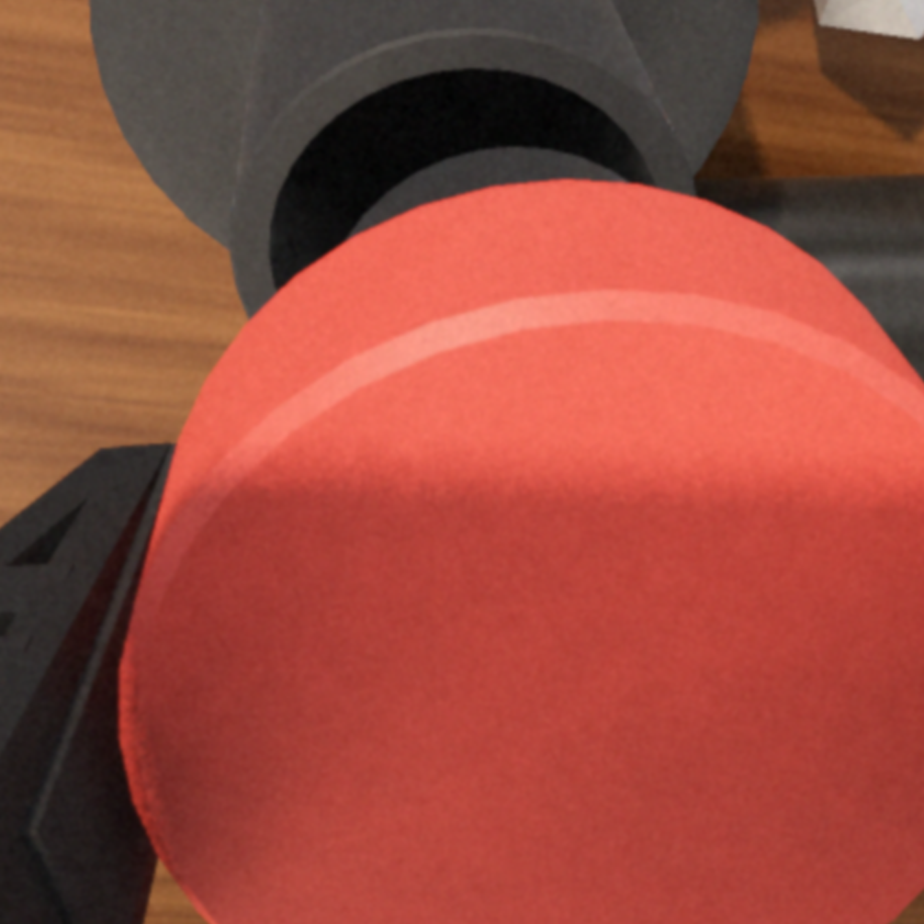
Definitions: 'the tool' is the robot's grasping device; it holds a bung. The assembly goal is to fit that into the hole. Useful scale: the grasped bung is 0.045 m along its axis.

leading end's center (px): (511, 325)
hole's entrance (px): (468, 248)
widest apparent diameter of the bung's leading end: 374 px
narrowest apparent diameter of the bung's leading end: 336 px
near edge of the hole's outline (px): (436, 71)
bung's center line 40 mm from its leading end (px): (579, 656)
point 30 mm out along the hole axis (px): (506, 489)
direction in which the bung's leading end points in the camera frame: [-0.10, -0.33, 0.94]
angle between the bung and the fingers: 13°
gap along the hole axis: 8 mm
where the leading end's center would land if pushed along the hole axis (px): (501, 274)
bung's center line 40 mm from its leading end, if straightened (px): (591, 740)
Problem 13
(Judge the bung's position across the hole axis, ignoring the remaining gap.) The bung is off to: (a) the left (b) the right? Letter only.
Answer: b
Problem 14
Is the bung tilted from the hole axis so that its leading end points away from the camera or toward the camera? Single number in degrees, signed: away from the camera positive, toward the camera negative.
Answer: 9
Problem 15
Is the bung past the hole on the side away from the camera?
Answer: Yes
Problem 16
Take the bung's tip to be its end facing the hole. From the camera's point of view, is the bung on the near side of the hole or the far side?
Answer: The far side.
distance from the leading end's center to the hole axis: 4 mm
